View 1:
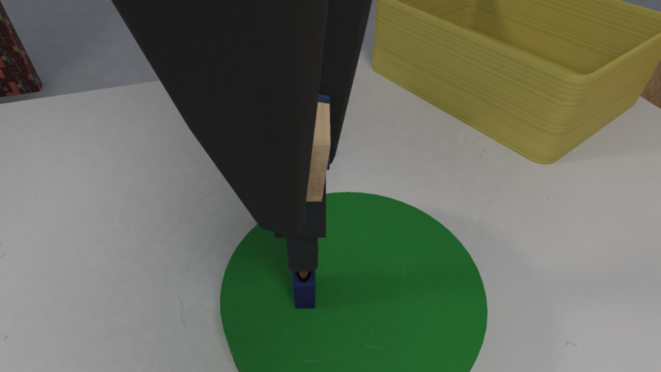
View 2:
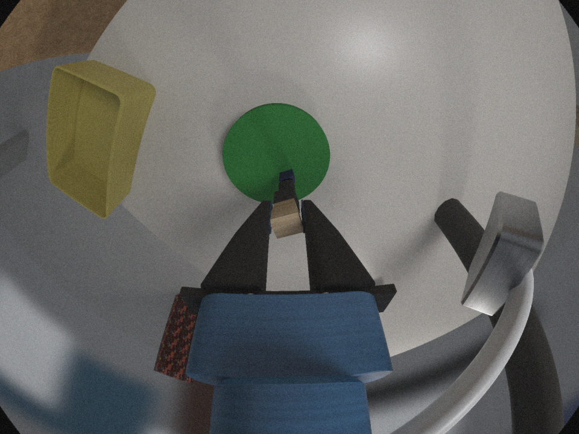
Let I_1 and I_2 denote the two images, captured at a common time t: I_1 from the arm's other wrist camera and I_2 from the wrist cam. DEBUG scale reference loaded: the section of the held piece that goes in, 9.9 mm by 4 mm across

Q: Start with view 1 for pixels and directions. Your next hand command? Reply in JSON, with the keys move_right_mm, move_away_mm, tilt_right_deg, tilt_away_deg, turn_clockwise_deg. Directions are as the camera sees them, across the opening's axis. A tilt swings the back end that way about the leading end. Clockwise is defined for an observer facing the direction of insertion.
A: {"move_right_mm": 0.0, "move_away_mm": -0.2, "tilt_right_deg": 0, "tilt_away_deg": 0, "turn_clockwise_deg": 0}

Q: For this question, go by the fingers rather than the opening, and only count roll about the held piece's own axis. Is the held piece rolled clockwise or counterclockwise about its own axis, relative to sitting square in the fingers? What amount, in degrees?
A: Counterclockwise, 18°
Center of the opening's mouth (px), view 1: (304, 269)
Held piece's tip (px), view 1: (303, 268)
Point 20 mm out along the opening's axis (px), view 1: (302, 236)
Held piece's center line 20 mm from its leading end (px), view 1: (302, 234)
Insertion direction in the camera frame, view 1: [0.00, 0.72, 0.69]
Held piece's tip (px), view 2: (286, 181)
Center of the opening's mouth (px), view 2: (287, 181)
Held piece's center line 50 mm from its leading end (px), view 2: (286, 211)
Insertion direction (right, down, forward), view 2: [-0.01, -0.61, 0.80]
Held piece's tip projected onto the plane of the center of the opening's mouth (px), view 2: (286, 181)
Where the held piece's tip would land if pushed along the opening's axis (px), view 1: (304, 269)
